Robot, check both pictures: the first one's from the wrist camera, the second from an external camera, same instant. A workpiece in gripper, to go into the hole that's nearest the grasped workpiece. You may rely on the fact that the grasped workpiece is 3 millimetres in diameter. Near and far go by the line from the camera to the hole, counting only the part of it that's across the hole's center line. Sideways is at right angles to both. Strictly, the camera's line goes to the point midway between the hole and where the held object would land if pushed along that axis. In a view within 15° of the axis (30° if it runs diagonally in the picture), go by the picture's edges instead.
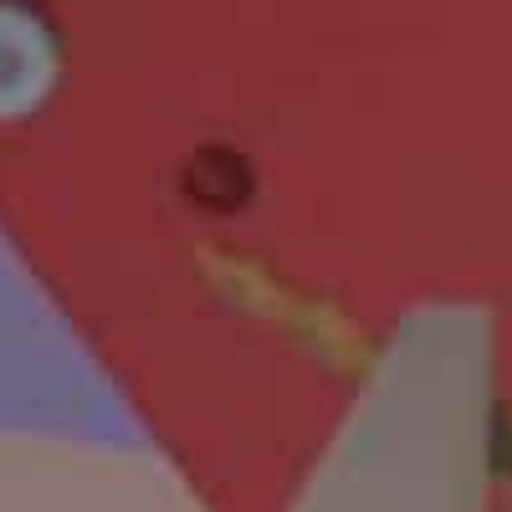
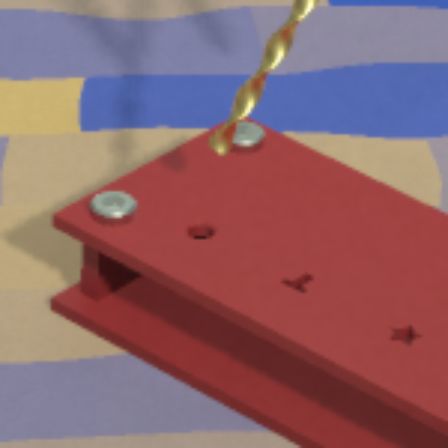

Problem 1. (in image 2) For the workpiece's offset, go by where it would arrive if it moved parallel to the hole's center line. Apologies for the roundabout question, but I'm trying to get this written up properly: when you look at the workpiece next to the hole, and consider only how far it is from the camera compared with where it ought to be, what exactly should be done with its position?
Move it closer to the camera

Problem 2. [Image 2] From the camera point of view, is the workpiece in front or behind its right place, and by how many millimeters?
Behind, 1.4 mm

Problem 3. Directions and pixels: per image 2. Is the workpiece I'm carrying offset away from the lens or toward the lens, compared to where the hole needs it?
It's offset away from the lens.

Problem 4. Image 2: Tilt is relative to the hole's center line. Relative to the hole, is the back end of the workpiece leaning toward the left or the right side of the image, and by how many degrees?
Toward the right side, 27 degrees

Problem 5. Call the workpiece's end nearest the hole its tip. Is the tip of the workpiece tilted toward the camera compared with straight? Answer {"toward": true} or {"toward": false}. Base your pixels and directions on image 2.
{"toward": true}

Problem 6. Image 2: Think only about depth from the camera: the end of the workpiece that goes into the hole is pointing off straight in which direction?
Toward the camera

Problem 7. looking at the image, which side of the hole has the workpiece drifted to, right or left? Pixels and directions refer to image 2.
right
